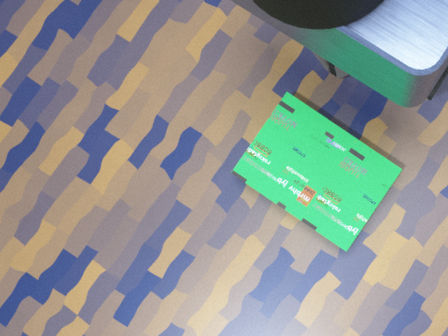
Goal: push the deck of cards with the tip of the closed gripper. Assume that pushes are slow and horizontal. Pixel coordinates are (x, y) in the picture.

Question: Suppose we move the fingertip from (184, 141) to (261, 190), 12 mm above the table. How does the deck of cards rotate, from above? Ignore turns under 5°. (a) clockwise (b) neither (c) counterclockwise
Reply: c

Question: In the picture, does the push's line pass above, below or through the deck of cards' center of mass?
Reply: Below it

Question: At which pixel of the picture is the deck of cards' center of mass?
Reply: (317, 172)

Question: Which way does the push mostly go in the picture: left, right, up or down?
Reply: right
